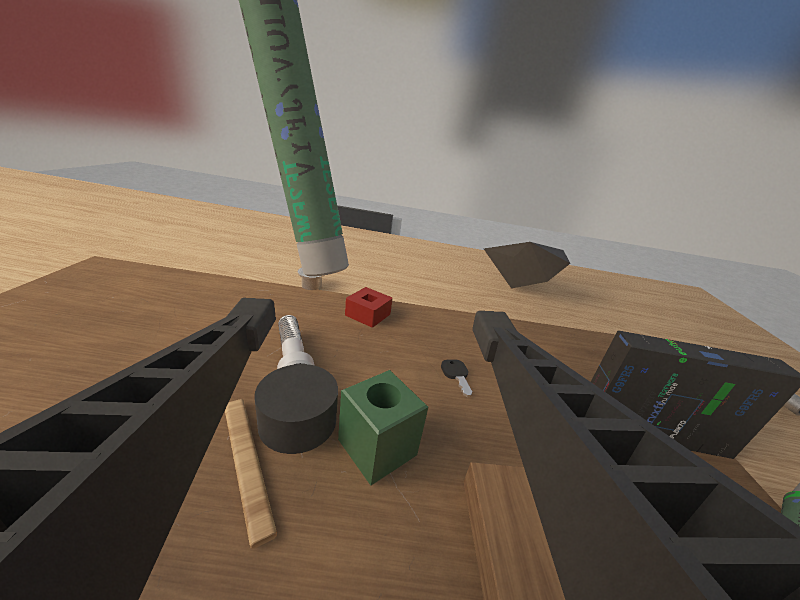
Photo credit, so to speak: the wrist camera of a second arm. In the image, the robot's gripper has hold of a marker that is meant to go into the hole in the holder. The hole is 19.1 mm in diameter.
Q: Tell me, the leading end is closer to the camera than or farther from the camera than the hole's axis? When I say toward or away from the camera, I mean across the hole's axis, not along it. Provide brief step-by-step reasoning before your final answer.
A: Leading end at (326, 271), hole at (384, 395)
Gap along the axis ≈ 75.7 mm
Pushed straight in, it lands at (323, 405)
Its miss has a component of 14.1 px closer to the camera
Scale that way ≈ 1.41 px/mm
Offset = 14.1 / 1.41 = 10.0 mm
=> Closer

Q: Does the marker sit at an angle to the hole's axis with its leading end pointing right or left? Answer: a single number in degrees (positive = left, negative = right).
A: -15

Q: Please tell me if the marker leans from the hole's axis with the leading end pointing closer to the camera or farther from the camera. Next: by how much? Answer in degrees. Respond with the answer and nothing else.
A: Closer, 13°

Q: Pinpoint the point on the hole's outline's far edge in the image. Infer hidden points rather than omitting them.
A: (383, 383)

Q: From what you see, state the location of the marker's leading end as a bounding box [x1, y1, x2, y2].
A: [306, 266, 346, 276]

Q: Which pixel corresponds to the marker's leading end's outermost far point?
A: (330, 267)

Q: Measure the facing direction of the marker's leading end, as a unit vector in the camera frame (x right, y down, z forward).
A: [0.15, 0.95, 0.29]

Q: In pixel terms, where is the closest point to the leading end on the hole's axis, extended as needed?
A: (402, 268)
